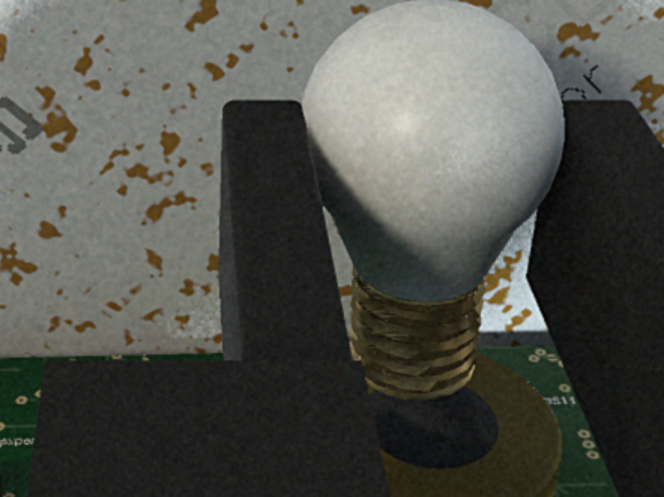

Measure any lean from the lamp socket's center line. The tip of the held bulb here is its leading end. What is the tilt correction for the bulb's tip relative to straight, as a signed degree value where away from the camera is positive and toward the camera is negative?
-2°

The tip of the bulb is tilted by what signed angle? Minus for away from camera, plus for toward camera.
-2°

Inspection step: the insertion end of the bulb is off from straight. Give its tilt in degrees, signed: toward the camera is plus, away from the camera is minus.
-2°

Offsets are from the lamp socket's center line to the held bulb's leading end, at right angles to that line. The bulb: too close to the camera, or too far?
Too far

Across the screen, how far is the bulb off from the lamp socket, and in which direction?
2.2 mm to the left
